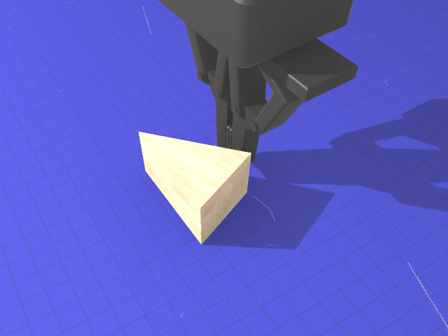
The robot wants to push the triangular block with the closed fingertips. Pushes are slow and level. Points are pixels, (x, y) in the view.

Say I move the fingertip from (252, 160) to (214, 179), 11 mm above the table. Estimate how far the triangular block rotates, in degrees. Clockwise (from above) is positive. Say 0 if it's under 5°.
16
